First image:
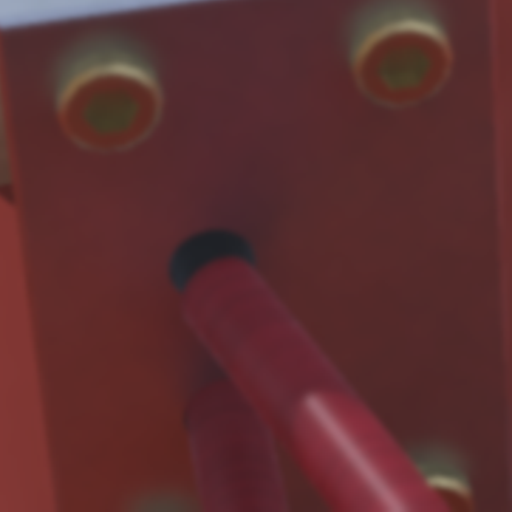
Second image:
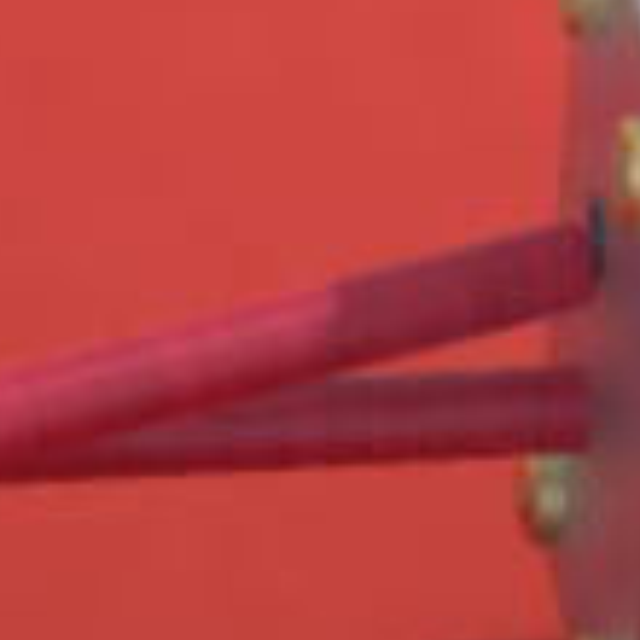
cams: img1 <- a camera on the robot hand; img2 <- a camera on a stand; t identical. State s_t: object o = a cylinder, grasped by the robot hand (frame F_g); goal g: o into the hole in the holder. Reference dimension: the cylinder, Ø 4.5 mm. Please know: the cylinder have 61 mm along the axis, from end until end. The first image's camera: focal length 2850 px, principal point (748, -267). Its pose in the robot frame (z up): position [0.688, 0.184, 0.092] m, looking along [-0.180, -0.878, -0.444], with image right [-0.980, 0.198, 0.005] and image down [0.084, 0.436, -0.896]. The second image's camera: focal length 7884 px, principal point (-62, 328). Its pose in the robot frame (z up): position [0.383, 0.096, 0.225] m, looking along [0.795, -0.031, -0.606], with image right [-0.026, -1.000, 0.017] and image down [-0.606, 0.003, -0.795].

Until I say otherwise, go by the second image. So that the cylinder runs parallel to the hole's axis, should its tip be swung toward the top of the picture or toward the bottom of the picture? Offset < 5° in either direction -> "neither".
down
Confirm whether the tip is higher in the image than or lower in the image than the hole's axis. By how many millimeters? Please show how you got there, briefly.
Tip at (580, 261), hole at (596, 240)
Gap along the axis ≈ 0.7 mm
Pushed straight in, it lands at (595, 260)
Its miss has a component of 20.1 px toward the bottom of the picture
Scale that way ≈ 20.44 px/mm
Offset = 20.1 / 20.44 = 1.0 mm
=> 1.0 mm lower
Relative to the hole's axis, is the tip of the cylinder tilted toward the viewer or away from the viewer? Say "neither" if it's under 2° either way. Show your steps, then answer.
If it were straight, the cylinder would be seen about 80° from end-on
It's seen about 66° from end-on
Its rear end leans 80 - 66 = 14° toward the viewer, so its tip points away from the viewer
=> away
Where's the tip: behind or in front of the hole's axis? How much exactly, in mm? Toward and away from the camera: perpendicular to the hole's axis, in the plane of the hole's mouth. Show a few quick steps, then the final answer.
The second image: tip at (580, 261), hole at (596, 240)
The first image: tip at (216, 289), hole at (211, 265)
Let g be the gap along the axis, d the offset away from the second image's camera, and s the offset downward in the second image
s ≈ 1.0 mm
In the second image it looks 0.8 mm out along the axis: 0.98 g + 0.18 d = 0.8
In the first image it looks 0.0 mm across the axis (right is positive): -0.84 d + 0.54 s = 0.0
Solving: g = 0.7 mm, d = 0.6 mm
=> 0.6 mm behind
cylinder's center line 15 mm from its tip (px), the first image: (337, 442)
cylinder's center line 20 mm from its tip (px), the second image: (211, 361)
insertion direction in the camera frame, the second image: [0.99, -0.05, 0.10]
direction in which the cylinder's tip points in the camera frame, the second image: [0.91, -0.24, 0.32]
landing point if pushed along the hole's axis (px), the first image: (214, 282)
